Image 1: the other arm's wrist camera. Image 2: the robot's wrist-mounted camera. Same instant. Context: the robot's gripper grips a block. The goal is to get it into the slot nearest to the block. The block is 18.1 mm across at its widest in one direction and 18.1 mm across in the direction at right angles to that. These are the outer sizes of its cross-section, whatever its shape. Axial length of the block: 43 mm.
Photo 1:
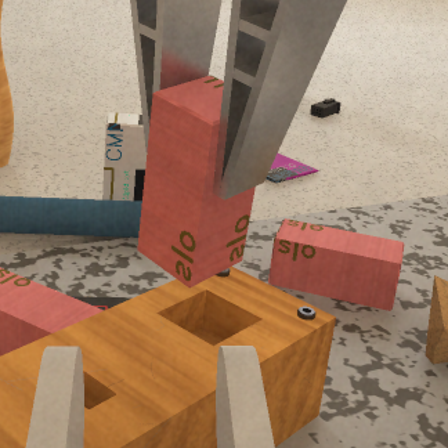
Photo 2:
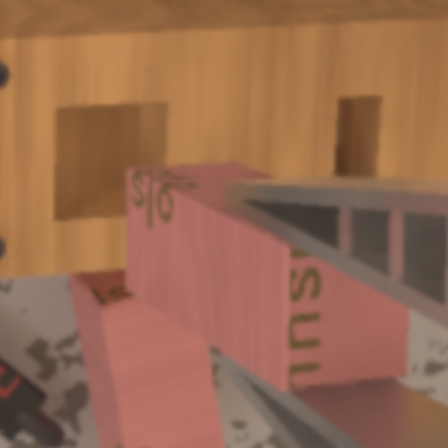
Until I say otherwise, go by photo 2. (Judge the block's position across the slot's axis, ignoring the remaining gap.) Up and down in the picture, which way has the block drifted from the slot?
Down
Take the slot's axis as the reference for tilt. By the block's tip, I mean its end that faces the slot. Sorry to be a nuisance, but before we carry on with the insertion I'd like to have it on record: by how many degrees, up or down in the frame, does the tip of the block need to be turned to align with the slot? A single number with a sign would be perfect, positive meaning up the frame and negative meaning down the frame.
+7°
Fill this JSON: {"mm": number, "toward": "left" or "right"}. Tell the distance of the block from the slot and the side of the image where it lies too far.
{"mm": 4.9, "toward": "right"}
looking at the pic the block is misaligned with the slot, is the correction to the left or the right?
to the left
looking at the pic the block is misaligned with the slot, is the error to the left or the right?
to the right
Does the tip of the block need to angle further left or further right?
Further right
